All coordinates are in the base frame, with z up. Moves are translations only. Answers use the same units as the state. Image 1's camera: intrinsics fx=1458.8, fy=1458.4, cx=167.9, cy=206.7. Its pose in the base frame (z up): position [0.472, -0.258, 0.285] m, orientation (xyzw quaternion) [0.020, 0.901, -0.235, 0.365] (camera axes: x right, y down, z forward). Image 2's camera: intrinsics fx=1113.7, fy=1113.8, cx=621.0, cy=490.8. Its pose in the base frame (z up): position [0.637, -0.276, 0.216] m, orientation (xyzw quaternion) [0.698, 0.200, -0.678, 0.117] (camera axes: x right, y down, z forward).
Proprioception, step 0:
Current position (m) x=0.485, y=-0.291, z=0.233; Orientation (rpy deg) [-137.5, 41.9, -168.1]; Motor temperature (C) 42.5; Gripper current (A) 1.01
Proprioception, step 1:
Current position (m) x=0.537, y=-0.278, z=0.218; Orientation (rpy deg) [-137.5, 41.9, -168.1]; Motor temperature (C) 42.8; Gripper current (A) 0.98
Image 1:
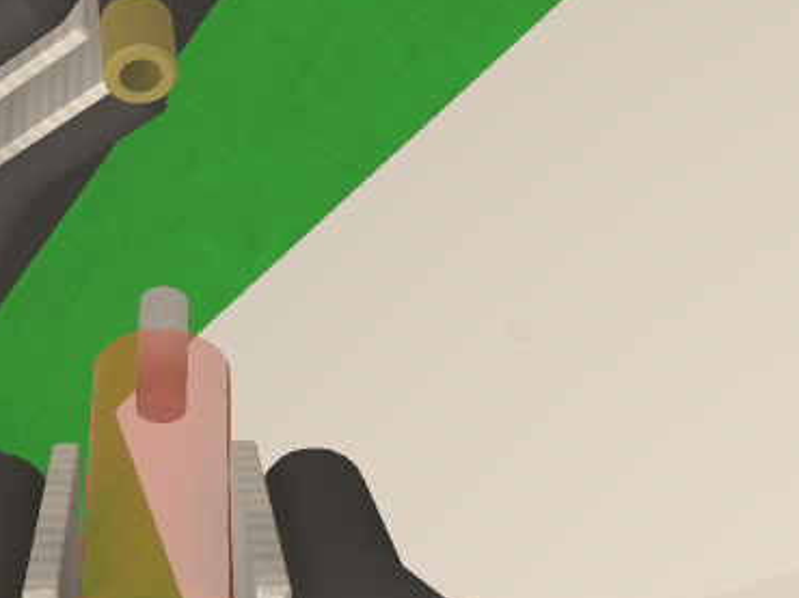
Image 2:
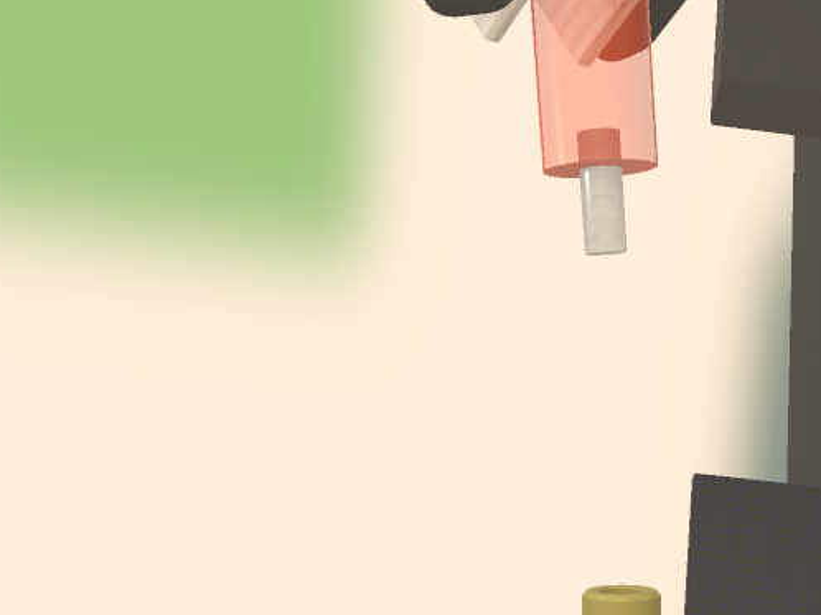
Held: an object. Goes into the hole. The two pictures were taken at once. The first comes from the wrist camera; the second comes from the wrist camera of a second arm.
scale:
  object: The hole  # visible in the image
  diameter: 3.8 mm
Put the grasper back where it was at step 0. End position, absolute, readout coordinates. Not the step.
x=0.485, y=-0.291, z=0.233
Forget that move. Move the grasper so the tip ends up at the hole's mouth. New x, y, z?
x=0.549, y=-0.304, z=0.214
